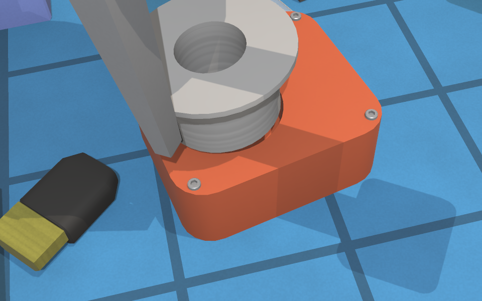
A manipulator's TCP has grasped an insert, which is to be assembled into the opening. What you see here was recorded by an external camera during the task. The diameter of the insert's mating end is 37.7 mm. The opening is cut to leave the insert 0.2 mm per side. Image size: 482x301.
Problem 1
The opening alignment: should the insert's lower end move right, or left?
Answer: right

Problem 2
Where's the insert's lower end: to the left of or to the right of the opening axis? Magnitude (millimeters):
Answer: 0.9 mm left

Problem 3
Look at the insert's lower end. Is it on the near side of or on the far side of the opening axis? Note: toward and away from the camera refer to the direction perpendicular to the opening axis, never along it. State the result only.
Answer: near side

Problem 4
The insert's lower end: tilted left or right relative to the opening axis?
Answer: right

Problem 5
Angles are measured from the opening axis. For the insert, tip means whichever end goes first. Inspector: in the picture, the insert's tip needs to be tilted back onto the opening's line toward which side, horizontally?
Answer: Left

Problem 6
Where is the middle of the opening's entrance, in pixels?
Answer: (224,106)

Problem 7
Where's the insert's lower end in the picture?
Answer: (222,105)

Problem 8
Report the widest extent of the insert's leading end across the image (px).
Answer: 117

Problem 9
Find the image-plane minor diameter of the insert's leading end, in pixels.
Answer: 88

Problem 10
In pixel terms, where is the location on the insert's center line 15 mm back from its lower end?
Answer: (215,73)

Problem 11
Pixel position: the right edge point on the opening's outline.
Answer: (282,100)

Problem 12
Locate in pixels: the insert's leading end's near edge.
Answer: (227,151)

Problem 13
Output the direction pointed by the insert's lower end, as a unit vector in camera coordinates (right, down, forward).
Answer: [0.11, 0.60, 0.79]

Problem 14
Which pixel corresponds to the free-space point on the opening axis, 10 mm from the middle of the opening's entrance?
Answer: (222,85)

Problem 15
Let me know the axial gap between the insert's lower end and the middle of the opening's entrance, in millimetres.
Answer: 3.2

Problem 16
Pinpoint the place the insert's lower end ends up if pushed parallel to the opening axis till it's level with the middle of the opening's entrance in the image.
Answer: (222,112)

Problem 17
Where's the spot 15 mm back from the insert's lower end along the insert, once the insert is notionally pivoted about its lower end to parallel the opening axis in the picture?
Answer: (218,72)

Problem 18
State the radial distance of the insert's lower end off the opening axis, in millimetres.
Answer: 2.3
